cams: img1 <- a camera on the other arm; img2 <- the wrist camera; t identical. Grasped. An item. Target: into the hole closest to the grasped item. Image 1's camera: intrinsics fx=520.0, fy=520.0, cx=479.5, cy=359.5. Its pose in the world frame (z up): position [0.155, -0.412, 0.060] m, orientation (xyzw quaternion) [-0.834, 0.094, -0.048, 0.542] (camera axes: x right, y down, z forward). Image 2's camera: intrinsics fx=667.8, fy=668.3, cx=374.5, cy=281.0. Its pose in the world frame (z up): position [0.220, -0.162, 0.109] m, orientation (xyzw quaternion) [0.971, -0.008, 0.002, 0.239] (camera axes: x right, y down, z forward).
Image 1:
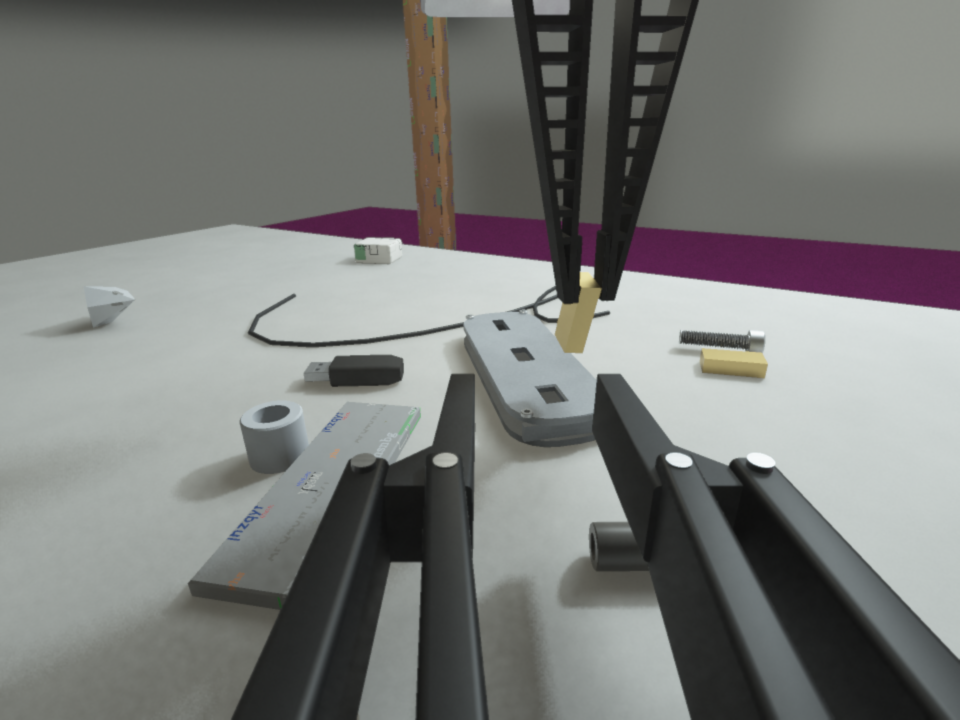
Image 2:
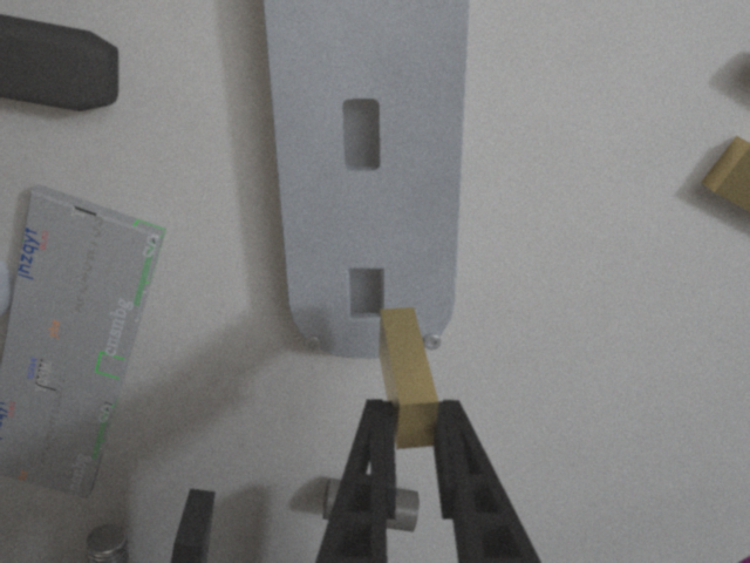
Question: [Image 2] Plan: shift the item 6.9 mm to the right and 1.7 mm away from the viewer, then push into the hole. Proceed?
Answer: Not yet. That move goes the wrong way. Tilt the item's tail end 7° to the left and 11° toward the viewer, pivoting on its tip. Move the item 6.9 mm to the left and 1.7 mm away from the viewer. Then guide it straight in.
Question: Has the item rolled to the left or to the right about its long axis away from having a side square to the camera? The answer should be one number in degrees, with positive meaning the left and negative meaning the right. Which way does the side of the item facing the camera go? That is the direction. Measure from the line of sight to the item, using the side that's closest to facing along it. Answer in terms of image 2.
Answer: -12
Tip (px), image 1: (568, 343)
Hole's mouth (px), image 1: (551, 393)
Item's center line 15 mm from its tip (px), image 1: (577, 308)
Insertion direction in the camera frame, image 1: [0.02, 0.91, 0.41]
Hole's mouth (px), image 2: (365, 295)
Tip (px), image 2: (395, 330)
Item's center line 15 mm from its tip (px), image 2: (406, 380)
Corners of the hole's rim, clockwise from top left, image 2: (348, 271), (380, 270), (381, 318), (350, 319)
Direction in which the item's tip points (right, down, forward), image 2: [-0.13, -0.62, 0.78]
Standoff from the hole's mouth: 19.5 mm
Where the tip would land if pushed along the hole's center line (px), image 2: (393, 288)
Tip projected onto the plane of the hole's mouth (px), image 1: (565, 389)
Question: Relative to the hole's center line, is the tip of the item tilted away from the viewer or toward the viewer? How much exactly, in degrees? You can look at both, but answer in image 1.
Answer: 8° away
